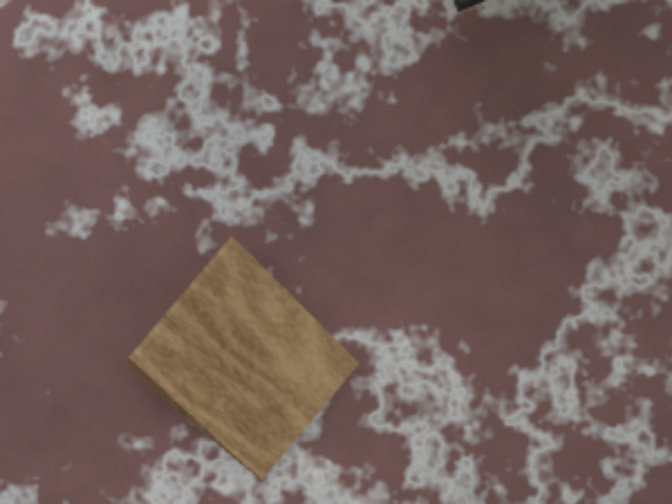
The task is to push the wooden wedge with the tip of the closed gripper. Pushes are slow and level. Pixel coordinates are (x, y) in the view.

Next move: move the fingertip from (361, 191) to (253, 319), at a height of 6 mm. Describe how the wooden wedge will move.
It slides along with almost no turn.
